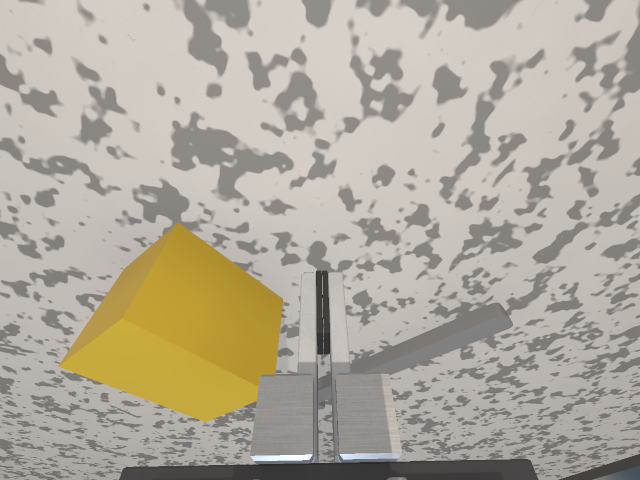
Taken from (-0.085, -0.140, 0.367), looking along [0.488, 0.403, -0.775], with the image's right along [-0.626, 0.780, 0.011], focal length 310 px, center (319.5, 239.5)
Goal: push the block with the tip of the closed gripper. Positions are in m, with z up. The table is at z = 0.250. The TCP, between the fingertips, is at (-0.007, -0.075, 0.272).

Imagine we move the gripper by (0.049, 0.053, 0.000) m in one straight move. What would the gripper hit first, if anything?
Nothing

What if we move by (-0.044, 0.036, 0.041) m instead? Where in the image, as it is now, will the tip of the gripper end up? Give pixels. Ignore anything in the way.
(498, 351)
